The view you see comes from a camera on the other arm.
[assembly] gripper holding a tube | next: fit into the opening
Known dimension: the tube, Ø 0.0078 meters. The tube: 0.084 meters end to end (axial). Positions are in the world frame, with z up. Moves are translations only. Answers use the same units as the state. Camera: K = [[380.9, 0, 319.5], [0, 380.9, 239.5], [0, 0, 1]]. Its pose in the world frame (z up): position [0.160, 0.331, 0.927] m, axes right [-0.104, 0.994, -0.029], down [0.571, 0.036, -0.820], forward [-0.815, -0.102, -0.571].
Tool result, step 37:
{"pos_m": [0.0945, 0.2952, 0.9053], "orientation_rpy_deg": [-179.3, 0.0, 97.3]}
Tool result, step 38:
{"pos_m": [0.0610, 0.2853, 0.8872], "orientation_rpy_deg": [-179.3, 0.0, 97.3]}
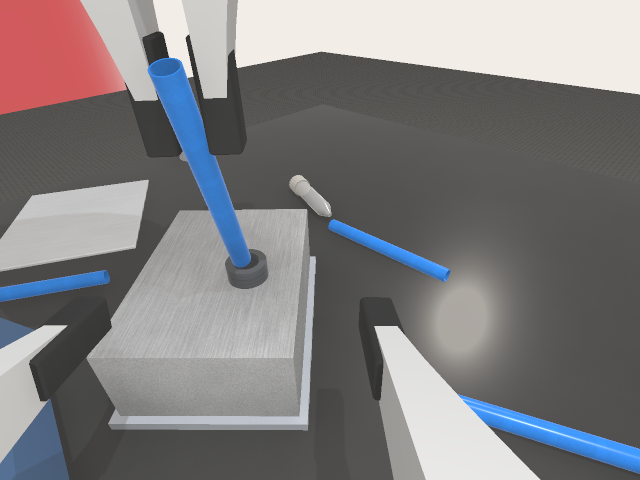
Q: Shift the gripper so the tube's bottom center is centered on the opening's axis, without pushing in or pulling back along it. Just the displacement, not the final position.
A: [-0.0017, 0.0010, 0.0000]
